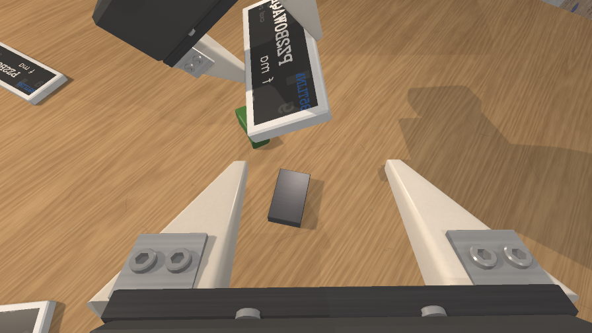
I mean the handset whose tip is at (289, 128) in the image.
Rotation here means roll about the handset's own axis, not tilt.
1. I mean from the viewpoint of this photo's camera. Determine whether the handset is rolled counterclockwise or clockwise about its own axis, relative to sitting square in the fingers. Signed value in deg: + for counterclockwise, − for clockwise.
-19
